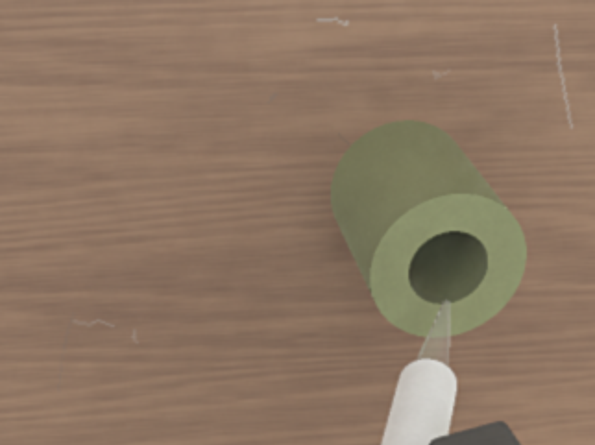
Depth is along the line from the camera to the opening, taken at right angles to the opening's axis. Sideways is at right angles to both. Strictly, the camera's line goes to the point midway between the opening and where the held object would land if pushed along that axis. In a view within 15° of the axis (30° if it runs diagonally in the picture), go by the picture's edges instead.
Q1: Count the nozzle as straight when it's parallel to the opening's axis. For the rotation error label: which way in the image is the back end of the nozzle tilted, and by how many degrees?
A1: Left, 17°
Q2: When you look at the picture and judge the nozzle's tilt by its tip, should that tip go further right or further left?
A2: The tip should go further left.
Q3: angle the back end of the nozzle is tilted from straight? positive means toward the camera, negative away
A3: +13°
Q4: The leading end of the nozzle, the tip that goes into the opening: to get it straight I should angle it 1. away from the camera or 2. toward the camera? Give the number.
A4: 2
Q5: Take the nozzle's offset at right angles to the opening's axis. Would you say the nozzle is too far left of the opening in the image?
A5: Yes
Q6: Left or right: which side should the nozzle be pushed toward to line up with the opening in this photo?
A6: right
